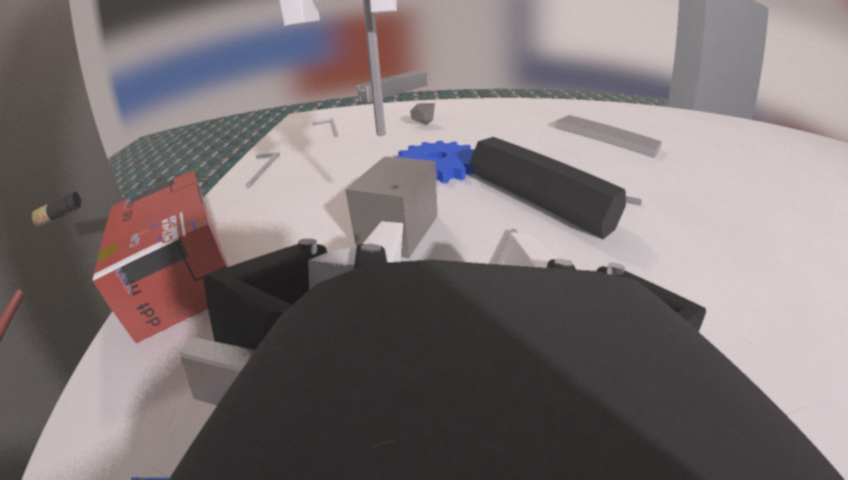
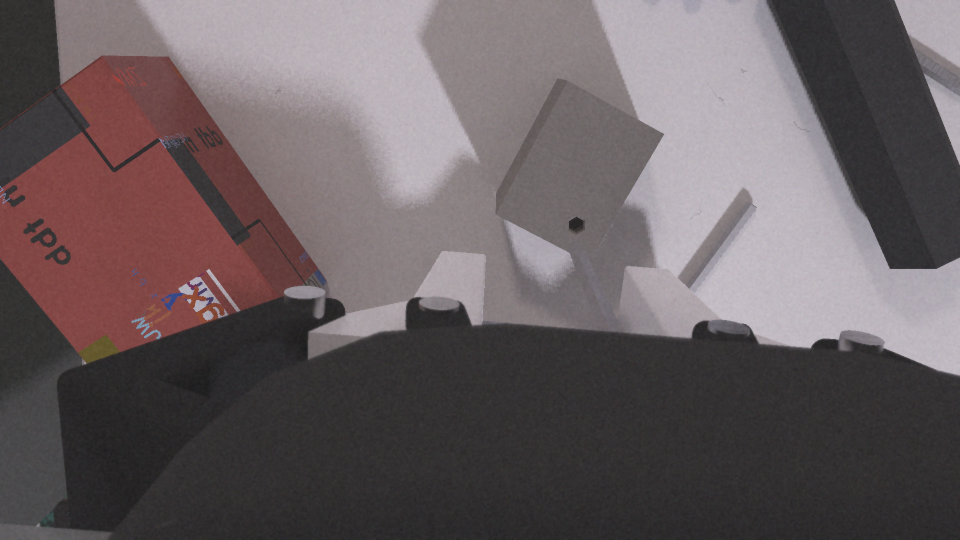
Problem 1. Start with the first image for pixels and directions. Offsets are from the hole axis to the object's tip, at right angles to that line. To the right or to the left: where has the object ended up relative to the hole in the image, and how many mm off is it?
To the left, 2.6 mm
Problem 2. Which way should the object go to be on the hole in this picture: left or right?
right
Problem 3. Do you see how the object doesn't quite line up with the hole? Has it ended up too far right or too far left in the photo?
It's ended up too far left.
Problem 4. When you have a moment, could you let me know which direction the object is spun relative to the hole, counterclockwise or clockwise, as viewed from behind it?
Counterclockwise
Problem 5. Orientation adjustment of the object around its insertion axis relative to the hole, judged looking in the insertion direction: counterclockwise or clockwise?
clockwise
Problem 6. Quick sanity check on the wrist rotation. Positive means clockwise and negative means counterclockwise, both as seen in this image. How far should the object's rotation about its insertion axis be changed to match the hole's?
23°
